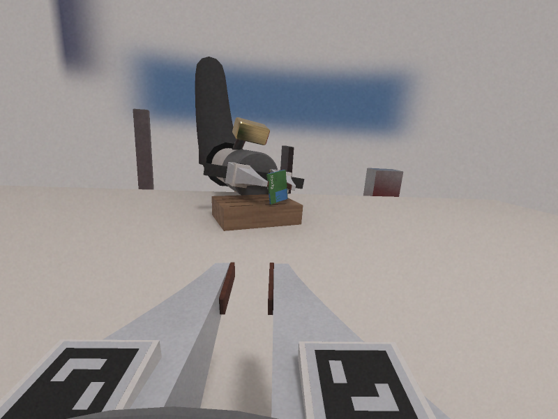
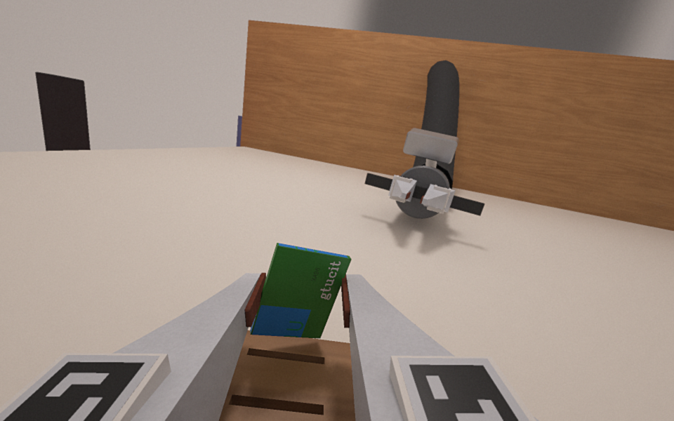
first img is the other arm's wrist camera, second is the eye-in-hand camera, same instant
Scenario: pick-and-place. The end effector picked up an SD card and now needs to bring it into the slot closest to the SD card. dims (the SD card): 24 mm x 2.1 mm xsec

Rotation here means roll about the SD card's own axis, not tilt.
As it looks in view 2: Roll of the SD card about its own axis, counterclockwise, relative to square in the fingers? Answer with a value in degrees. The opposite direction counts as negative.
17
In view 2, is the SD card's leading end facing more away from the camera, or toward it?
away
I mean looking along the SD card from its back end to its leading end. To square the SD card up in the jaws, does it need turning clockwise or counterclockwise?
clockwise
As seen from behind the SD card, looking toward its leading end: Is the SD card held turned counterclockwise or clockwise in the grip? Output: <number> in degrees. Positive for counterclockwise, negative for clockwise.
17
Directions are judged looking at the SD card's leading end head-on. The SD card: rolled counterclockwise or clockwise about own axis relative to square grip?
clockwise
